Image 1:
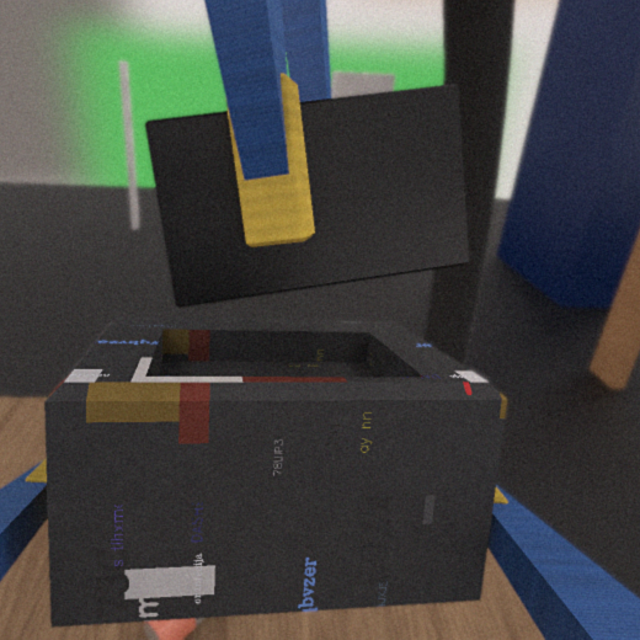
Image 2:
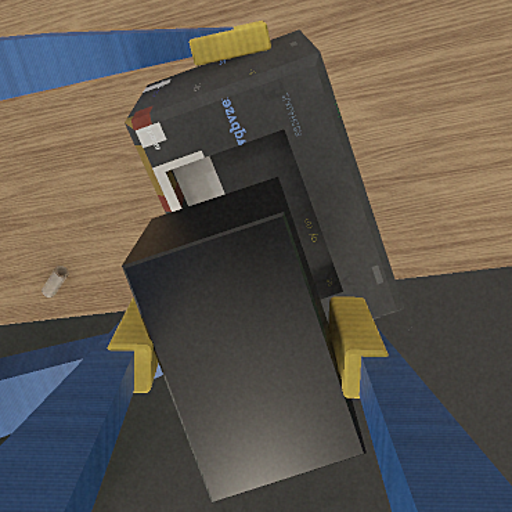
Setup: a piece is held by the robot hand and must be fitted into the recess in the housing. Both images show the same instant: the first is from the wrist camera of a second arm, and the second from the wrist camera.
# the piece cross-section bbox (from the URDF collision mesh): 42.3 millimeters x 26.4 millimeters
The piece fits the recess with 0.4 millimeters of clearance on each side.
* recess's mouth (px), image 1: [277, 350]
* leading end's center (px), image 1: [309, 273]
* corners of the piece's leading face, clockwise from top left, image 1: [190, 279], [401, 249], [465, 265], [179, 307]
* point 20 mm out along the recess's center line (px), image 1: [283, 239]
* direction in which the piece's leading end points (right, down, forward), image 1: [0.13, 0.98, 0.18]
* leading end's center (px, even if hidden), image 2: [249, 293]
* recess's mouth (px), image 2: [258, 234]
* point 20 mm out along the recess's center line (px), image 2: [264, 285]
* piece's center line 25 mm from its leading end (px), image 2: [246, 362]
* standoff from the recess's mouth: 14.7 mm
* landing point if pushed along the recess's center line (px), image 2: [246, 255]
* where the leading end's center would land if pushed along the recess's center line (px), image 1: [304, 357]
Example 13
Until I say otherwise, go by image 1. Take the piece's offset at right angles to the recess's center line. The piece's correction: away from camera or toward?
Away from the camera.
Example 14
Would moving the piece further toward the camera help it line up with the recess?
No
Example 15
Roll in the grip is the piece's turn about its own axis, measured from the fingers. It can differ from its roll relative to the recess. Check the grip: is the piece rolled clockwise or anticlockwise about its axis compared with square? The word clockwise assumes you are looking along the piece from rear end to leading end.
anticlockwise
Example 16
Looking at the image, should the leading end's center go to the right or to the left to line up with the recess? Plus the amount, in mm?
left, 4.8 mm
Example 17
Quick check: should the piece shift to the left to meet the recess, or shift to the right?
It should shift to the left.
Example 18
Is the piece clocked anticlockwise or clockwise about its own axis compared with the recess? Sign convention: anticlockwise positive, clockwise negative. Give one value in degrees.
-1
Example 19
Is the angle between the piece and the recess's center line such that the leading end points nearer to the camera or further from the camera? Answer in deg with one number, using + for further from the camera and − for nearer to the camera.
+1
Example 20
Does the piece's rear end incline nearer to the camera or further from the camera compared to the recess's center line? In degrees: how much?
nearer, 1°
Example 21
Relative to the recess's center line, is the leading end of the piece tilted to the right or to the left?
right
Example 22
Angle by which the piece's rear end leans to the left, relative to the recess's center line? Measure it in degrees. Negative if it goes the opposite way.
+10
